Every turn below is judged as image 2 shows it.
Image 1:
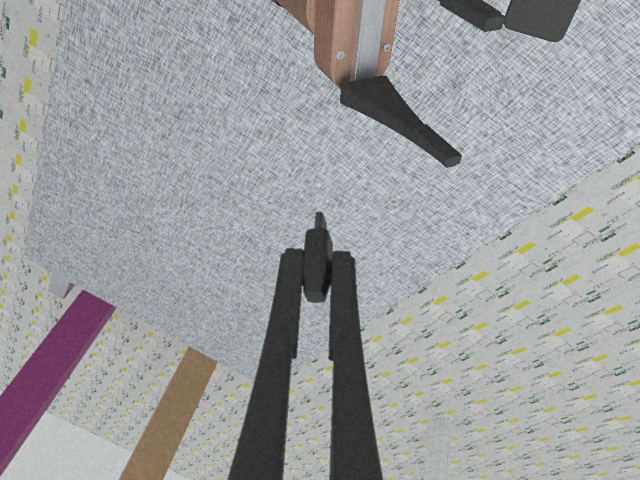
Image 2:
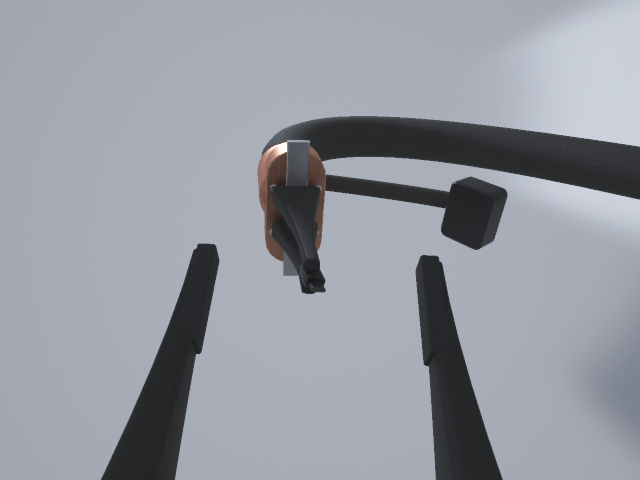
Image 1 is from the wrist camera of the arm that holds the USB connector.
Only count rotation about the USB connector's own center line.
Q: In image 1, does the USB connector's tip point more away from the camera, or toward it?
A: Away

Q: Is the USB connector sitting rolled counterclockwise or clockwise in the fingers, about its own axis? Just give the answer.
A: Clockwise
